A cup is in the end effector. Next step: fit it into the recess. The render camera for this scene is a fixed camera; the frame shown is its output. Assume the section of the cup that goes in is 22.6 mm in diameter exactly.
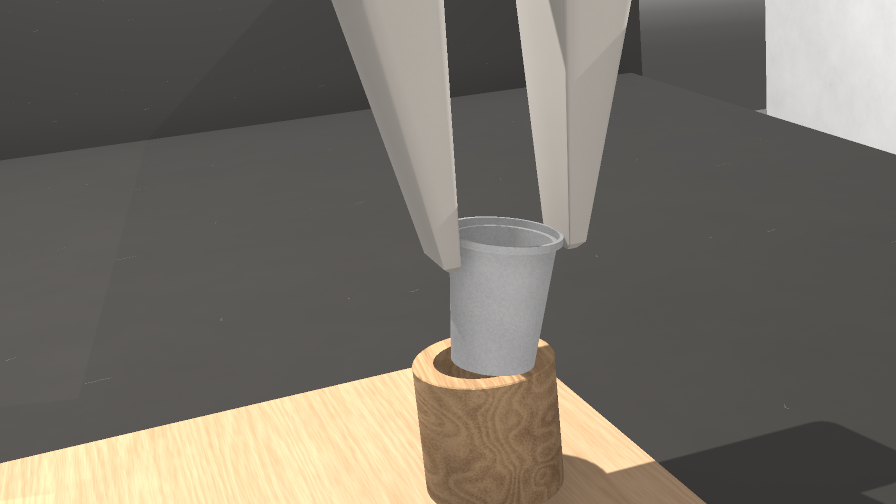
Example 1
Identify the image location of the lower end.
[492, 360]
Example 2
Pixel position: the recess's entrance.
[482, 357]
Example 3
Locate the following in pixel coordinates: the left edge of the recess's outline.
[433, 362]
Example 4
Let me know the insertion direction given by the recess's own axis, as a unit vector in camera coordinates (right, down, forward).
[0.10, 0.95, 0.30]
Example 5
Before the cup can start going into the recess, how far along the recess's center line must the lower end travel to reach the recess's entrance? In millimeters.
18 mm
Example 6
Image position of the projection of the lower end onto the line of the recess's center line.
[477, 304]
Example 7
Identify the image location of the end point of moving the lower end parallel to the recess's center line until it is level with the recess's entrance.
[498, 420]
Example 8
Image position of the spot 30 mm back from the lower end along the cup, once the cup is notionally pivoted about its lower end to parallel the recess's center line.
[482, 254]
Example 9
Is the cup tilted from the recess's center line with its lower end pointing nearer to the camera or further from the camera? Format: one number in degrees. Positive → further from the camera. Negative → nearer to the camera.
-2
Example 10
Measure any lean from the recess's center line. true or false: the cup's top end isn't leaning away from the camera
false
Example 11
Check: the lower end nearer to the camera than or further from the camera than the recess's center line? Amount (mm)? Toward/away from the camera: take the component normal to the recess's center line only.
Nearer, 45 mm
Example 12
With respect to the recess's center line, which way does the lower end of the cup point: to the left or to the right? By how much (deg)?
Left, 10°
